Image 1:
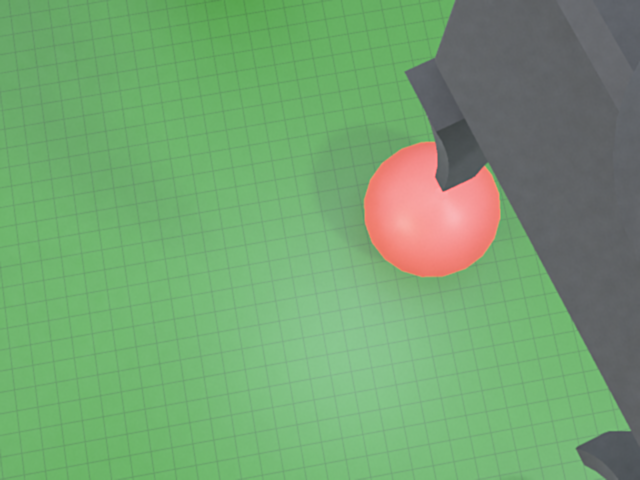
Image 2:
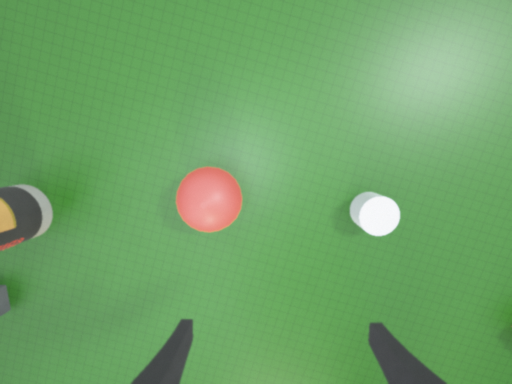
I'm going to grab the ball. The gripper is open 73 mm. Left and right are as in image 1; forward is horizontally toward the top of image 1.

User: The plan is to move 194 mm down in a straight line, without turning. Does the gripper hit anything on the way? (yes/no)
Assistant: yes
